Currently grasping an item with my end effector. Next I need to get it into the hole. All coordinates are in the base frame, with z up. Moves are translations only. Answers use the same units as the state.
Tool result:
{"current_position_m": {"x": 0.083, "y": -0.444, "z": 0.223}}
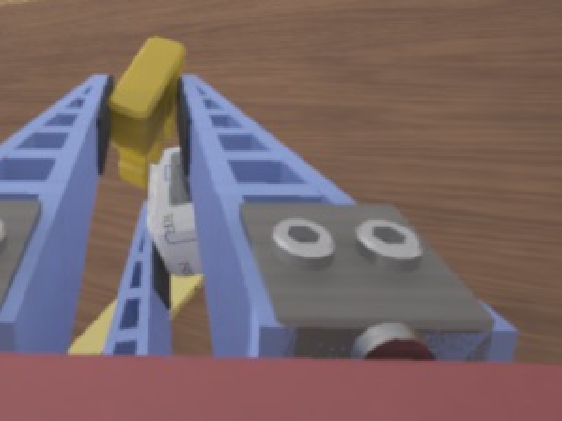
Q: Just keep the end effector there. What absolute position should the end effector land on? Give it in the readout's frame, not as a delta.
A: {"x": 0.083, "y": -0.444, "z": 0.223}
